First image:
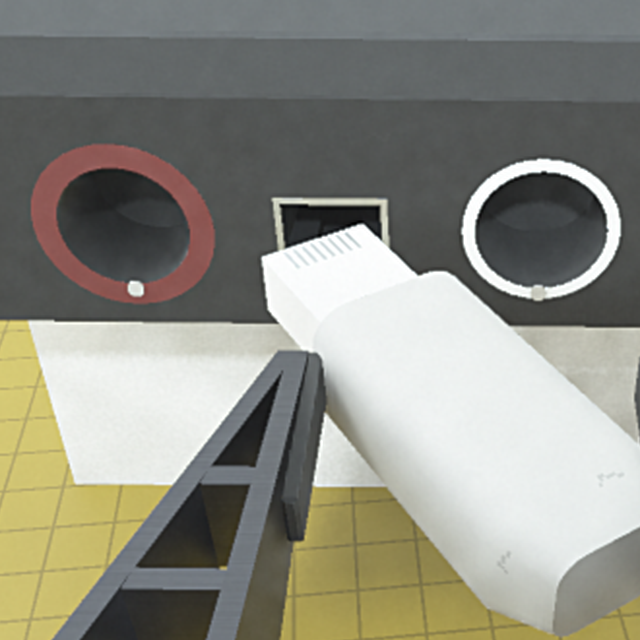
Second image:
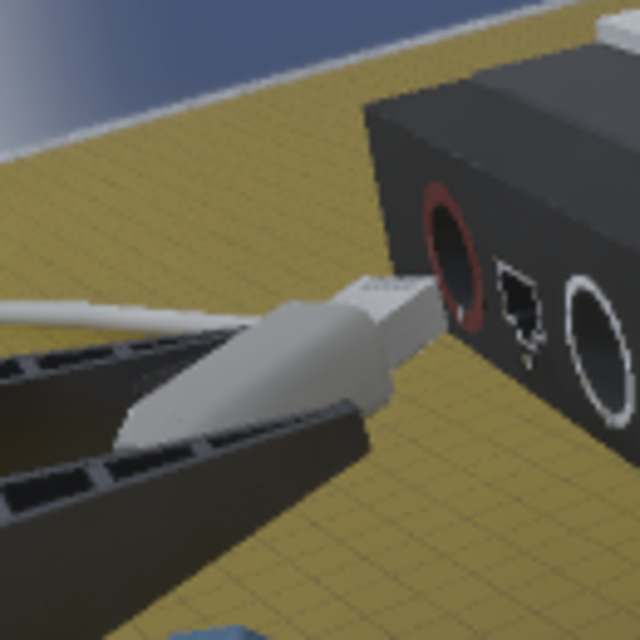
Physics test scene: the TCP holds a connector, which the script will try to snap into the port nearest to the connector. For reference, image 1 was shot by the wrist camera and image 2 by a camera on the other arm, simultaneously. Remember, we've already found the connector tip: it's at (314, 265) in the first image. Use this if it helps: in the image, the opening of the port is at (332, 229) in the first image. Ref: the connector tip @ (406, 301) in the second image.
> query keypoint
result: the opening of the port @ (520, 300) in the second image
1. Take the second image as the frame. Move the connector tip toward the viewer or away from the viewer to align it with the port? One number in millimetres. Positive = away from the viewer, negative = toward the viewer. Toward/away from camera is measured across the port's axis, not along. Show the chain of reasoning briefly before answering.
The second image: leading end at (406, 301), port at (520, 300)
The first image: leading end at (314, 265), port at (332, 229)
Let g be the gap along the axis, d the offset away from the second image's camera, and s the offset downward in the second image
s ≈ -3.9 mm
In the second image it looks 13.7 mm out along the axis: 0.95 g + 0.31 d = 13.7
In the first image it looks -1.0 mm across the axis (right is positive): -0.83 d + 0.56 s = -1.0
Solving: g = 14.9 mm, d = -1.4 mm
Final answer: 1.4

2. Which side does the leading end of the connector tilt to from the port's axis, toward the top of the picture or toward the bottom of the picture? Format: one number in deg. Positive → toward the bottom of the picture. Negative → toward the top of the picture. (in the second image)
-14

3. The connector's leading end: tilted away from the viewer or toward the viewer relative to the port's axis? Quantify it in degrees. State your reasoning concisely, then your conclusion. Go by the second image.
If it were straight, the connector would be seen about 75° from end-on
It's seen about 44° from end-on
Its tail end leans 75 - 44 = 31° toward the viewer, so its leading end points away from the viewer
Final answer: Away, 31°

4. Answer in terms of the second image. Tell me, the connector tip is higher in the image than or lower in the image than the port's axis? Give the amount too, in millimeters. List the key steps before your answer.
Leading end at (406, 301), port at (520, 300)
Gap along the axis ≈ 15.0 mm
Pushed straight in, it lands at (515, 270)
Its miss has a component of 30.5 px toward the top of the picture
Scale that way ≈ 7.83 px/mm
Offset = 30.5 / 7.83 = 3.9 mm
Final answer: Higher, 3.9 mm
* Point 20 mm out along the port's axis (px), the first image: (310, 325)
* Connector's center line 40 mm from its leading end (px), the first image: (538, 500)
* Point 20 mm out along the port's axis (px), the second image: (375, 342)
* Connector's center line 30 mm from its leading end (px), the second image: (261, 406)
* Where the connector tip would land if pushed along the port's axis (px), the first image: (330, 198)

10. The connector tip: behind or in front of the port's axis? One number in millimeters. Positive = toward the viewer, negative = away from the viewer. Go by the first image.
4.1

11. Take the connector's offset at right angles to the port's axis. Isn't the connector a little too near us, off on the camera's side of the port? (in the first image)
Yes
